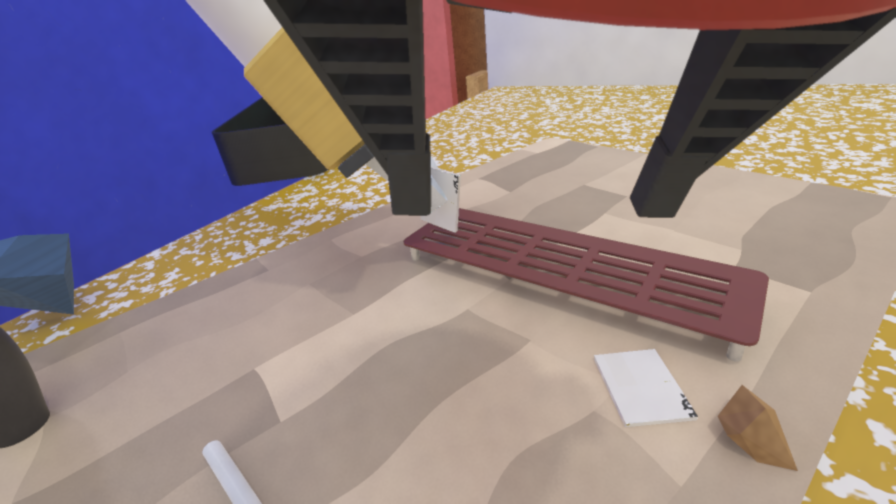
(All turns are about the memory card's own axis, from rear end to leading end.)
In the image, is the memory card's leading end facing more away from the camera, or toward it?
away

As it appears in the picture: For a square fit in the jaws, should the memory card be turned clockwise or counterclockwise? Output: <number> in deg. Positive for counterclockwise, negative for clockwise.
30
